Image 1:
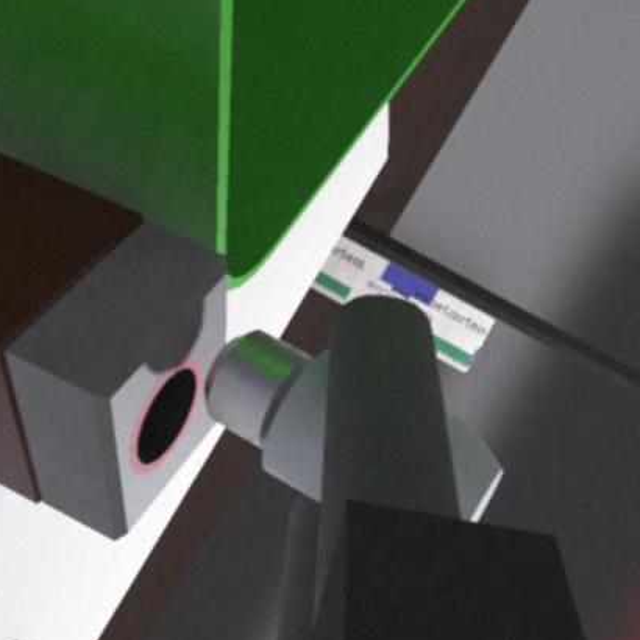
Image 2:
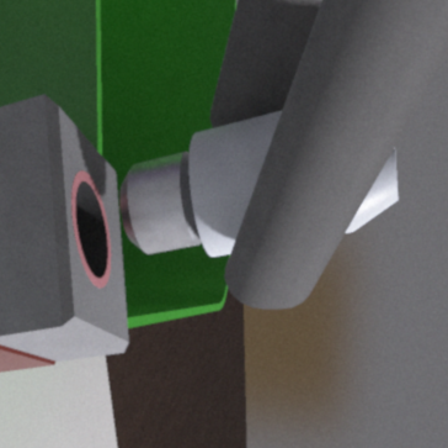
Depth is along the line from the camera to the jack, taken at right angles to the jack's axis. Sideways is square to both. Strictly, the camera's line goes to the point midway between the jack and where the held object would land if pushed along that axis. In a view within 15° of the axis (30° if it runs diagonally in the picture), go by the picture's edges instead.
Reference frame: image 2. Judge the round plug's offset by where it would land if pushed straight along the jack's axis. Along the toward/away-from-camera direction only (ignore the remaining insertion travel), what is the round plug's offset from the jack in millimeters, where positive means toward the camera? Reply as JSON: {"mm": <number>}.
{"mm": -10}
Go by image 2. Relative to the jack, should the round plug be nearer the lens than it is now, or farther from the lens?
Nearer
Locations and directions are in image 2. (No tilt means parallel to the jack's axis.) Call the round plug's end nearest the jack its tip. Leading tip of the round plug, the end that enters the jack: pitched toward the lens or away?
Away
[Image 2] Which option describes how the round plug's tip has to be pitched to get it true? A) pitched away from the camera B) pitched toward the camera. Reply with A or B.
B
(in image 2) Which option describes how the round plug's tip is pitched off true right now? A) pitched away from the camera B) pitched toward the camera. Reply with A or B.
A
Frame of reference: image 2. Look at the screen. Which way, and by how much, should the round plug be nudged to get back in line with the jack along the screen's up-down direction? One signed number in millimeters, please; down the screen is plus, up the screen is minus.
+2 mm
